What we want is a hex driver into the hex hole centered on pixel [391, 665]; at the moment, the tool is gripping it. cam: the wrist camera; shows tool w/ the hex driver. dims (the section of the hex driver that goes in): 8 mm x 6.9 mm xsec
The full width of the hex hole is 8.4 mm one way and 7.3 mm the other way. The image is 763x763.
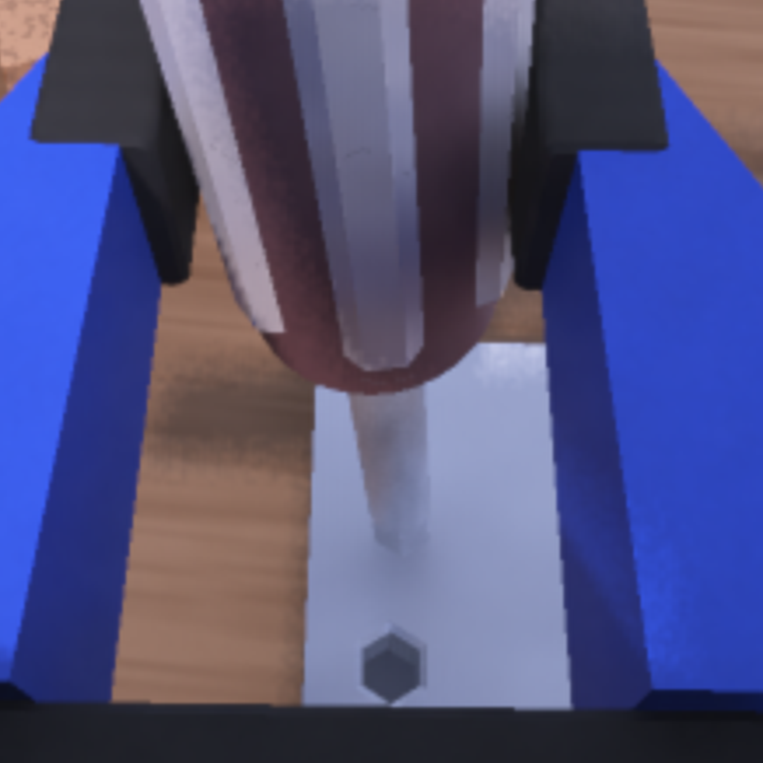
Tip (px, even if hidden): (402, 527)
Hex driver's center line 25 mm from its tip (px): (394, 457)
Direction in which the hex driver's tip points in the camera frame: [0.06, 0.62, 0.78]

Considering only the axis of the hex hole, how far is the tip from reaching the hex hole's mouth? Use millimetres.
Can't tell exactly from nearly end-on: roughly 0 to 10 mm. A side view would settle it.
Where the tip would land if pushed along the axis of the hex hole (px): (401, 533)
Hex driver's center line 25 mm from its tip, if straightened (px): (413, 455)
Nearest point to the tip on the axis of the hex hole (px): (391, 660)

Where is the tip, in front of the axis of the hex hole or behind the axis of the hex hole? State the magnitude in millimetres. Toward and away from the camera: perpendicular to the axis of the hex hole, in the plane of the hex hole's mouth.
Behind, 16 mm

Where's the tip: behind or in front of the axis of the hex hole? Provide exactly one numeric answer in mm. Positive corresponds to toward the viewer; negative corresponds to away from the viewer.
-16

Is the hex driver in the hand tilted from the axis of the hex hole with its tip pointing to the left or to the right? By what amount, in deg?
Right, 5.0°

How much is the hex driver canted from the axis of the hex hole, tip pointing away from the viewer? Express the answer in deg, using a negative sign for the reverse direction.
+1.6

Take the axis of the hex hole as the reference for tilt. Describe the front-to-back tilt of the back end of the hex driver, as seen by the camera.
Leaning toward the camera

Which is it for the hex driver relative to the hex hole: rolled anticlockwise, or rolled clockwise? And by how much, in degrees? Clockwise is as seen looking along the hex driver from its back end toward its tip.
Clockwise, 0.4°

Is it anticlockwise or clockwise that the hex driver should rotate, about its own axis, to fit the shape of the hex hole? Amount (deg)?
Anticlockwise, 0.4°
